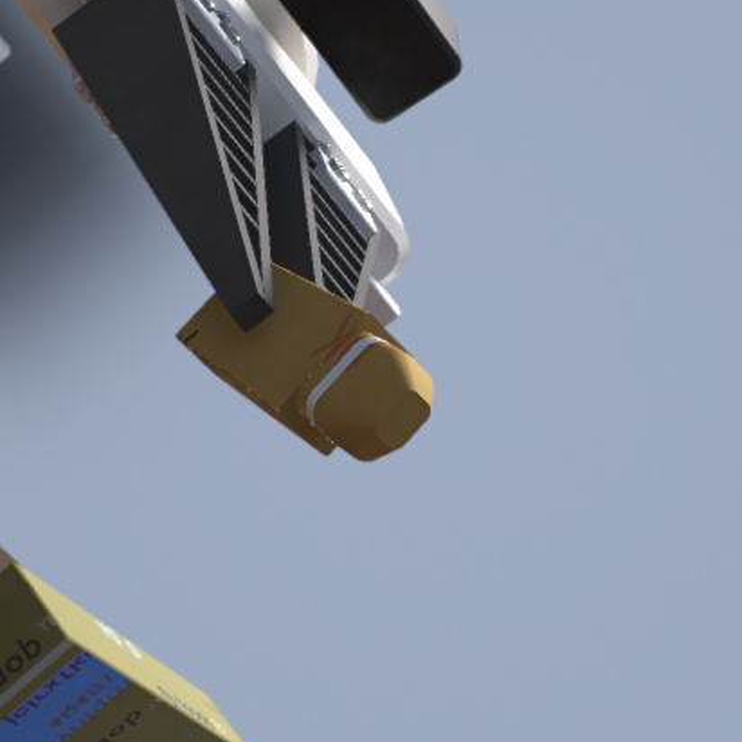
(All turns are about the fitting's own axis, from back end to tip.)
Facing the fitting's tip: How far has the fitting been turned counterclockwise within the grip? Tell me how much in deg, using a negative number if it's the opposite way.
+5.0
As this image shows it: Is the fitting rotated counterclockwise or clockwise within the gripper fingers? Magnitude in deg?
counterclockwise, 5.0 degrees
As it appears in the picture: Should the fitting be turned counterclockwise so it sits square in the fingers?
no
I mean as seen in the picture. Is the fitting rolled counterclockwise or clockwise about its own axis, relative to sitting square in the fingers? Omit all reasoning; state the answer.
counterclockwise
